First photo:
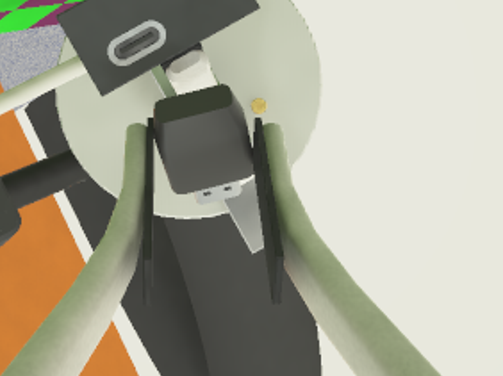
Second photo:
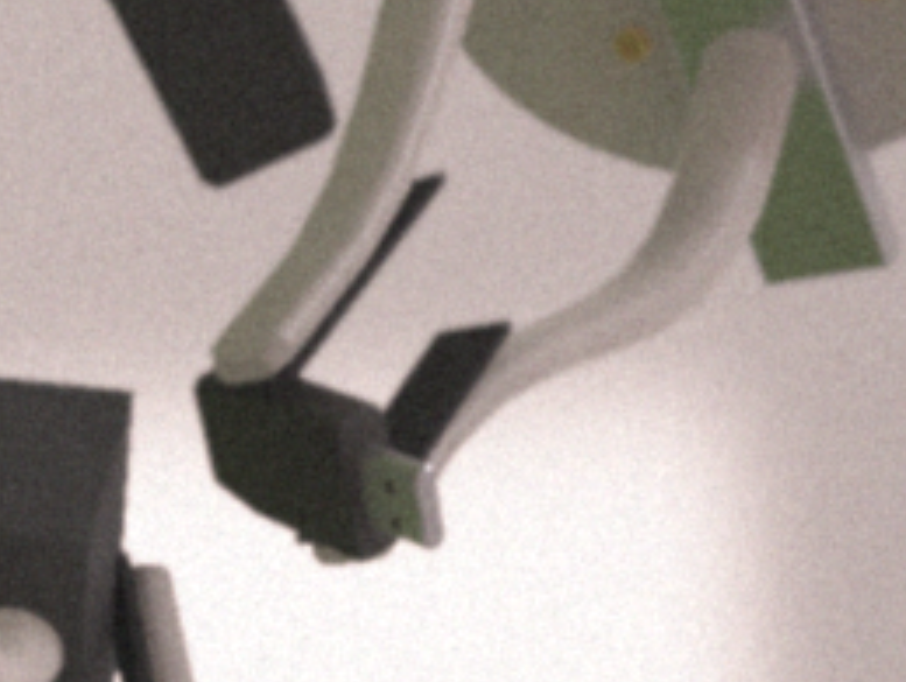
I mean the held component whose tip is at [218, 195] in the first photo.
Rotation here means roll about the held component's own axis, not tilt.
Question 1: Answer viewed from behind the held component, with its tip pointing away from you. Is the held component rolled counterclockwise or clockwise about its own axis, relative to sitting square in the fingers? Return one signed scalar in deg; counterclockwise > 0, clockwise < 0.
10
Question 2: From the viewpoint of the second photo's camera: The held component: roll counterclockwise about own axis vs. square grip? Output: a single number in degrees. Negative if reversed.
-10
